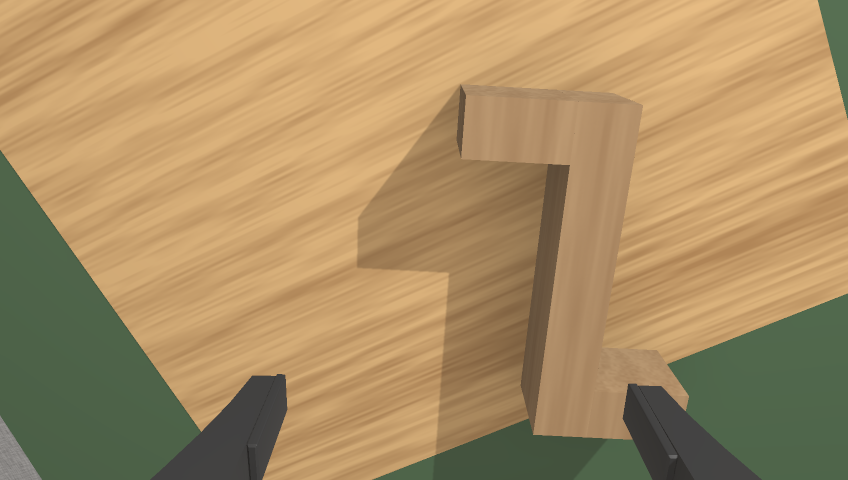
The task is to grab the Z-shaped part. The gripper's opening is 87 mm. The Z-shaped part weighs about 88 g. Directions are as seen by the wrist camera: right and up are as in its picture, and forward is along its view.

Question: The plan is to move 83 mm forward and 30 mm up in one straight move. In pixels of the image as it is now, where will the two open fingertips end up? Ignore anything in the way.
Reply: (335, 263) and (557, 269)

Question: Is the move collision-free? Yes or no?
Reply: No

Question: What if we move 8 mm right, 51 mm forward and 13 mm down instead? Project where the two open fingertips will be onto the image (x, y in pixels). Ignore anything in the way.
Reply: (343, 393) and (599, 400)

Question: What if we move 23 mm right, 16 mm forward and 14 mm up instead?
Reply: (380, 326) and (687, 335)

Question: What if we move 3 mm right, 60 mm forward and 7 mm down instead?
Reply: (333, 370) and (579, 376)

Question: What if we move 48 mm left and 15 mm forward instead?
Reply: (126, 378) and (436, 386)
